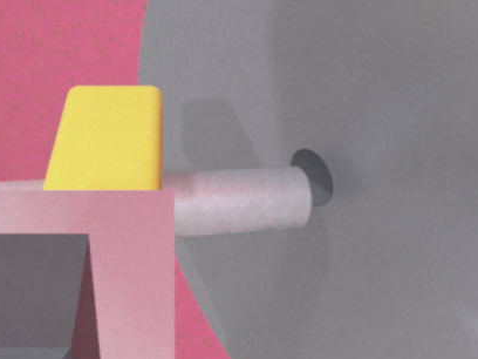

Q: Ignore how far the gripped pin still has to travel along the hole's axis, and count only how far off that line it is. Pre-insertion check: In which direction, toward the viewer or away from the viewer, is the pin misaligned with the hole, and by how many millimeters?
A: Toward the viewer, 1 mm
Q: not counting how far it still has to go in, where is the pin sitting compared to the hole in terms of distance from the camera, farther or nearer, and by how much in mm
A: nearer, 1 mm
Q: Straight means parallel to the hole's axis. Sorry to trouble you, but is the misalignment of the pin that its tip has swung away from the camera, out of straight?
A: No
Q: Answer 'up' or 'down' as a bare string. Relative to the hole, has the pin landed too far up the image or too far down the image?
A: down
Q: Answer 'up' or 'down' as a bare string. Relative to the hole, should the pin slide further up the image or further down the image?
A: up
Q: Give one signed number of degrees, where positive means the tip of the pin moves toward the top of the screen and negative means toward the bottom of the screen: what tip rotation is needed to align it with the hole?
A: 18
